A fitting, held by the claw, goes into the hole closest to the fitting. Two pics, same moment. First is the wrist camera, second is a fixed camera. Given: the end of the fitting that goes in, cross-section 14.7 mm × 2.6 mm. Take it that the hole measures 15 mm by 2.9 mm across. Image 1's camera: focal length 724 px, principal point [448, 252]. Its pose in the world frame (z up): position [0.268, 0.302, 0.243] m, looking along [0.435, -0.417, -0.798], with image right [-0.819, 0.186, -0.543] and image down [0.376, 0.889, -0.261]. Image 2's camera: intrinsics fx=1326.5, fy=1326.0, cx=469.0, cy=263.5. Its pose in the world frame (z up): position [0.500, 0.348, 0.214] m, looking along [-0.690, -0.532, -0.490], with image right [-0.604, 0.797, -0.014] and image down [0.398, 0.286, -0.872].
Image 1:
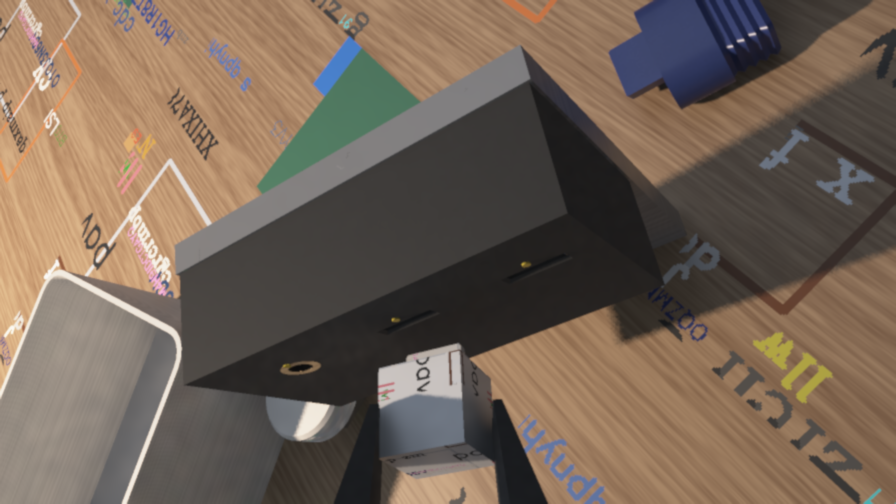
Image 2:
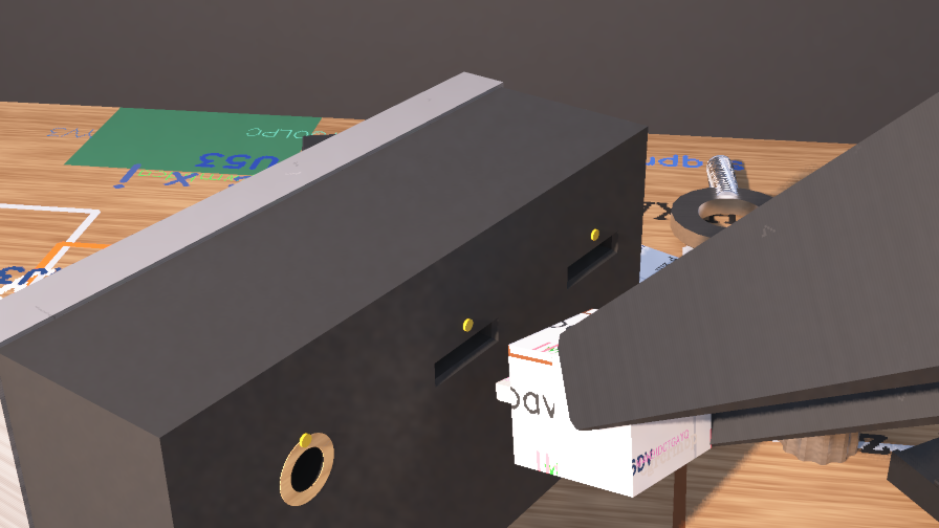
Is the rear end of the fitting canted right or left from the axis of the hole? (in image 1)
left

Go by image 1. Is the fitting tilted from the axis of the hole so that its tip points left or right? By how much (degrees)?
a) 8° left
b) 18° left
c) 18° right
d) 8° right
d

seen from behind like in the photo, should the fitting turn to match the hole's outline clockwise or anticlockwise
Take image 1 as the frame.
anticlockwise

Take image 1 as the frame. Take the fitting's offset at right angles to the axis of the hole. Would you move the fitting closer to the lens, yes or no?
Yes

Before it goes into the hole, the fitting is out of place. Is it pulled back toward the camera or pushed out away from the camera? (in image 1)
Pushed out

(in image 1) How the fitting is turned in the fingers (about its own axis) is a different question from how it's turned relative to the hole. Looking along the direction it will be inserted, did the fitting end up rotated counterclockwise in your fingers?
Yes

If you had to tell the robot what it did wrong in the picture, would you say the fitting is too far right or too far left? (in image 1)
I'd say it's too far right.

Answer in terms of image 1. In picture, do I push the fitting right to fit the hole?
No

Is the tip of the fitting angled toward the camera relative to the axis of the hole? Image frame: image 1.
no

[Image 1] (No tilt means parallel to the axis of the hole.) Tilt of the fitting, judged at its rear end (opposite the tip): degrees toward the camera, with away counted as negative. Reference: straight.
8°

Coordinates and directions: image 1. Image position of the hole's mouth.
[408, 322]

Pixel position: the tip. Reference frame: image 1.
[435, 351]

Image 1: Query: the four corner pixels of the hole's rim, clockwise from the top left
[381, 331], [428, 311], [435, 313], [388, 333]

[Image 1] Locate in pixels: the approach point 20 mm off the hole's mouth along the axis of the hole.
[421, 400]

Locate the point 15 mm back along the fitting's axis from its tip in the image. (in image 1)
[437, 409]

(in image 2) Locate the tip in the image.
[524, 377]

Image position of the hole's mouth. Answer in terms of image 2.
[467, 351]

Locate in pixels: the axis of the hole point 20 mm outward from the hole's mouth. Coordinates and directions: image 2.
[573, 394]

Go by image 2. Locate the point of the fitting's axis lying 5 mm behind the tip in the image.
[549, 383]

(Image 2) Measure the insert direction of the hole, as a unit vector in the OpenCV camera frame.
[-0.80, -0.29, 0.53]

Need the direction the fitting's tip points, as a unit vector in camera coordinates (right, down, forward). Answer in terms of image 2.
[-0.75, -0.12, 0.65]

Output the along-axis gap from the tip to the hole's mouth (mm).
8.3 mm

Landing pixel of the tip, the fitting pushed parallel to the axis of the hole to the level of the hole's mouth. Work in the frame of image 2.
[482, 360]

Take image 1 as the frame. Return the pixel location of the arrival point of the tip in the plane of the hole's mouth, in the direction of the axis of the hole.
[429, 320]
